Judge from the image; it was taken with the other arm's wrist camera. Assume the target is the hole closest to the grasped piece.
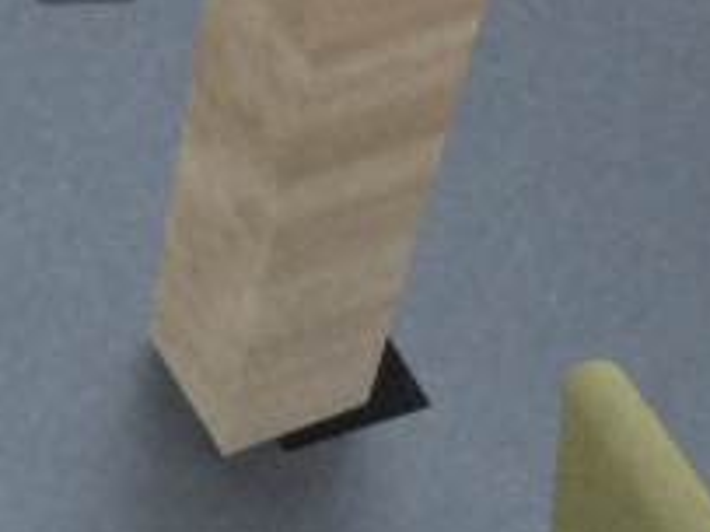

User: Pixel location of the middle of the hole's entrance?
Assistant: (321, 366)
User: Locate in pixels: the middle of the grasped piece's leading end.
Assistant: (255, 370)
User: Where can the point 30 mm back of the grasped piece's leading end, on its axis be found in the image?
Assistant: (326, 63)
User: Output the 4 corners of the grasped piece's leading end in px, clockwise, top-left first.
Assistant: (147, 335), (286, 286), (366, 405), (223, 458)
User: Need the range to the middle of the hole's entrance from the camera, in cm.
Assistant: 16.7 cm
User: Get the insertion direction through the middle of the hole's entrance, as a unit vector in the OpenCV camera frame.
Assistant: [-0.04, 0.62, 0.78]
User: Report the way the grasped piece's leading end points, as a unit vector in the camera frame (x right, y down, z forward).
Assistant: [-0.04, 0.62, 0.78]
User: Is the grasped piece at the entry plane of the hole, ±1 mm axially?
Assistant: yes
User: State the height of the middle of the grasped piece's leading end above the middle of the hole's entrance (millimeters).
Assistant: 0 mm
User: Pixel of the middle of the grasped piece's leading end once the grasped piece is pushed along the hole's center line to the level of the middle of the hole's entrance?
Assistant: (255, 371)
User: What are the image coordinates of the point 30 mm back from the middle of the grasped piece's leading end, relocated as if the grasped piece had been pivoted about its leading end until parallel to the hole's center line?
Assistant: (325, 63)
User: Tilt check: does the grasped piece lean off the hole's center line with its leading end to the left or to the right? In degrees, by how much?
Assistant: 0°
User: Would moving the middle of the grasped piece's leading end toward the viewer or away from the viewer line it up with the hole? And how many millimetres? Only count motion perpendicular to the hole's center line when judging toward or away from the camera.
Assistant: away, 2 mm
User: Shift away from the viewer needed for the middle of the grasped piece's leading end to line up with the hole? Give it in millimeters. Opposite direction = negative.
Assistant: +2
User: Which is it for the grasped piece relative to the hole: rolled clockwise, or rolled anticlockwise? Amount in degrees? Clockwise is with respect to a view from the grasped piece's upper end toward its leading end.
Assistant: anticlockwise, 3°
